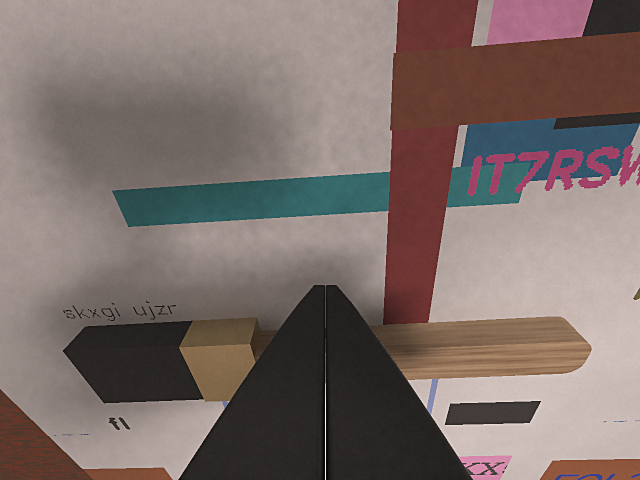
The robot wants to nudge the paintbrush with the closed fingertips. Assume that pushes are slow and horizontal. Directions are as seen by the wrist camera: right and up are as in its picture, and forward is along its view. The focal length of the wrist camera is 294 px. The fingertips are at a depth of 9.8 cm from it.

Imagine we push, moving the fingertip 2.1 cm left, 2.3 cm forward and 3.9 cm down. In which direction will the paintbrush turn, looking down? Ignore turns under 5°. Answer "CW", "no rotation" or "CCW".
no rotation

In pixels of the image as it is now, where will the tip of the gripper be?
(273, 377)

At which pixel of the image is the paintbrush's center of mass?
(289, 357)

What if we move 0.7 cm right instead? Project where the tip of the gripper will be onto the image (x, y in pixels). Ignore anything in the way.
(345, 293)

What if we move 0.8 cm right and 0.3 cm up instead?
(348, 284)
